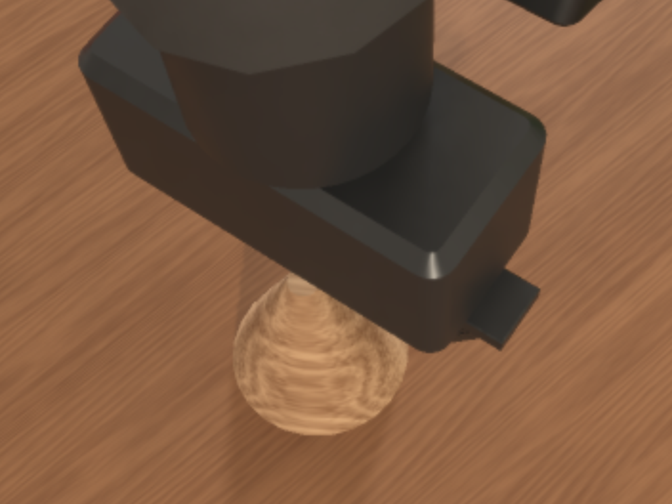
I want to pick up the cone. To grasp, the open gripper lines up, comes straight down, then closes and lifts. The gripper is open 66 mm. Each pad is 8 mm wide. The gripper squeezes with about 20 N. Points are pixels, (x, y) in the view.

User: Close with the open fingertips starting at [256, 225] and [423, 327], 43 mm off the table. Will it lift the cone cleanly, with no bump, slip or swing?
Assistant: No.
